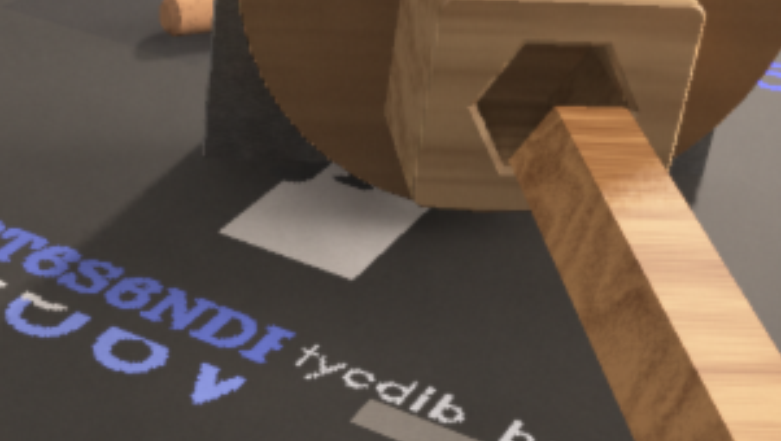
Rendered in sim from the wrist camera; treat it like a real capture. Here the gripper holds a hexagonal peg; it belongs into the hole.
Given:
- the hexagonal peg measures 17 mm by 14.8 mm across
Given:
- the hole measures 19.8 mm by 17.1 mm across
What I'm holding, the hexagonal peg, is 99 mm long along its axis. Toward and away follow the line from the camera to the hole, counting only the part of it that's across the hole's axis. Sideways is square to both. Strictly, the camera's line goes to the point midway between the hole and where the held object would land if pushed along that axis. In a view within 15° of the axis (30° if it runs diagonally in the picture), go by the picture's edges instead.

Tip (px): (579, 162)
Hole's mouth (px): (554, 110)
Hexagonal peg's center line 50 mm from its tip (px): (711, 412)
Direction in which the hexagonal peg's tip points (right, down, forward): [0.01, -0.51, 0.86]
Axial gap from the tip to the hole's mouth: 14.0 mm
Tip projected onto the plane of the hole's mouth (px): (553, 111)
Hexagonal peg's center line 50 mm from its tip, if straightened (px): (708, 413)
